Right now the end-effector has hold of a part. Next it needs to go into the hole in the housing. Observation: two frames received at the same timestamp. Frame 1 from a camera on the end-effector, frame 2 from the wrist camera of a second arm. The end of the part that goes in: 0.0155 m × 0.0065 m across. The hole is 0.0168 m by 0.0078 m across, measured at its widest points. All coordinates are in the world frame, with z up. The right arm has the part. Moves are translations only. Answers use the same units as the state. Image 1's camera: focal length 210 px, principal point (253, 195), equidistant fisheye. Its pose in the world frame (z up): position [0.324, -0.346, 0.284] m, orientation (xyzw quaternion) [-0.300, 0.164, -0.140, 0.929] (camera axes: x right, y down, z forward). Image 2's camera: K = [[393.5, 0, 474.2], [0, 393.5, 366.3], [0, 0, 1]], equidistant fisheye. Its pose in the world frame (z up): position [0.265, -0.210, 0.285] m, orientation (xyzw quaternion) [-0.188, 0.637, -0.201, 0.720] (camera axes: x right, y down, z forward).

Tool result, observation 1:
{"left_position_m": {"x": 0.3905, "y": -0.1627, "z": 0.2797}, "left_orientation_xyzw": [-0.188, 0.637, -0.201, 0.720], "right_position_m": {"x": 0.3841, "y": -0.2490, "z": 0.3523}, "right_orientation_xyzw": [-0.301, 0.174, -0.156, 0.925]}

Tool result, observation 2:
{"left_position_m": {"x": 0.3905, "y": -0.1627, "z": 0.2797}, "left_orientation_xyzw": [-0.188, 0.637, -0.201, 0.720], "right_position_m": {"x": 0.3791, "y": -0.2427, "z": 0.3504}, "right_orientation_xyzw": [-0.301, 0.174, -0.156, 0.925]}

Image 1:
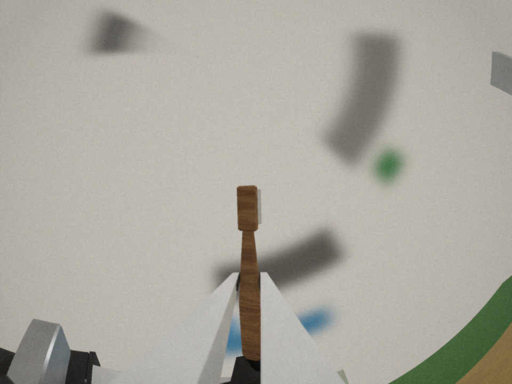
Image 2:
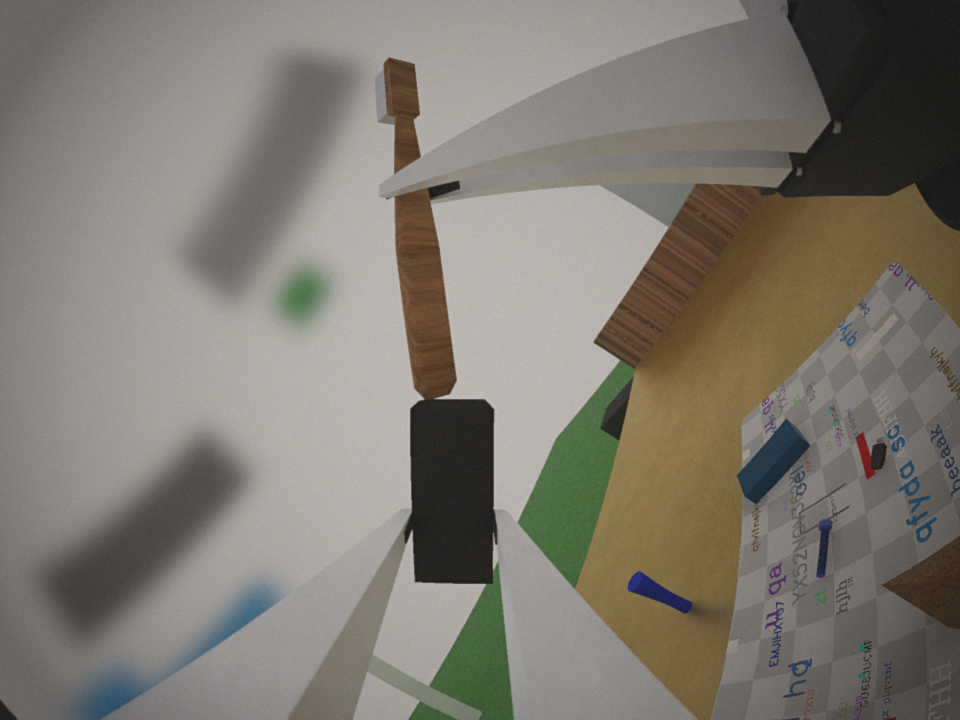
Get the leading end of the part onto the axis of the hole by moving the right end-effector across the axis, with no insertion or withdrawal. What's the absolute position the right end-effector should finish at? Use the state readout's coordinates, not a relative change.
{"x": 0.3792, "y": -0.2451, "z": 0.3465}

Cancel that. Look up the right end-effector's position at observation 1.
{"x": 0.3841, "y": -0.2490, "z": 0.3523}

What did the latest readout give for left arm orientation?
[-0.188, 0.637, -0.201, 0.720]
